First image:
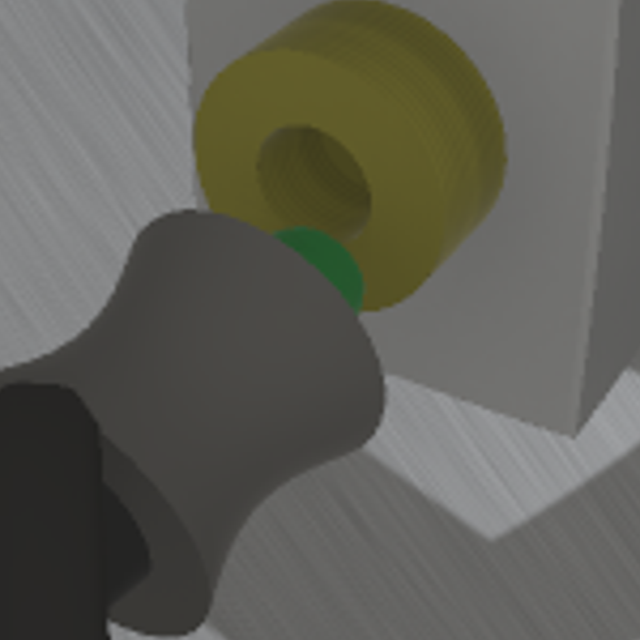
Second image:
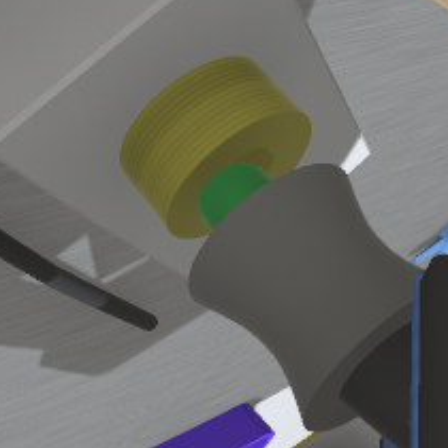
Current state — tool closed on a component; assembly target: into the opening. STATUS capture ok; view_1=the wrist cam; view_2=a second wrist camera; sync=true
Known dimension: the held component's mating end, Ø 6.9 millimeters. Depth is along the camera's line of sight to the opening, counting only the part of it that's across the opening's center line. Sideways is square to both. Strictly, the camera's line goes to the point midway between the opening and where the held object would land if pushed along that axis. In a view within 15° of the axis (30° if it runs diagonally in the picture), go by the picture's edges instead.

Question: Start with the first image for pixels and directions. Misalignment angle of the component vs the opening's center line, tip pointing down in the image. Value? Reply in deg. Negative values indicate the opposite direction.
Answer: -3

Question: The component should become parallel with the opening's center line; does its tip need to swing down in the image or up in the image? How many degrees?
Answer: down, 3°

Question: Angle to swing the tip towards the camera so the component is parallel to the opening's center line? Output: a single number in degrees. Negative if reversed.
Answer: -5

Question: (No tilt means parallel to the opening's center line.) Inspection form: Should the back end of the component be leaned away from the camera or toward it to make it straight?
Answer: The back end should be leaned 5° toward the camera.

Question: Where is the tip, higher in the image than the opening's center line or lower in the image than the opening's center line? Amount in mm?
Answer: lower, 4 mm

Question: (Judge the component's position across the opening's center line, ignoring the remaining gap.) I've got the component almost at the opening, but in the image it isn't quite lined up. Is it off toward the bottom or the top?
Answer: bottom
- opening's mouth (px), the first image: (312, 186)
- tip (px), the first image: (319, 270)
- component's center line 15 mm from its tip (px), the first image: (152, 436)
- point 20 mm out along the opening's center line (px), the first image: (79, 372)
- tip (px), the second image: (226, 188)
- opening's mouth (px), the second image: (241, 177)
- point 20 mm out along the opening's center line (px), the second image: (388, 335)
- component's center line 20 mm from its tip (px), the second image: (378, 349)
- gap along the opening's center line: 2 mm
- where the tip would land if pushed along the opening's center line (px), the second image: (215, 174)
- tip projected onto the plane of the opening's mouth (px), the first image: (335, 255)
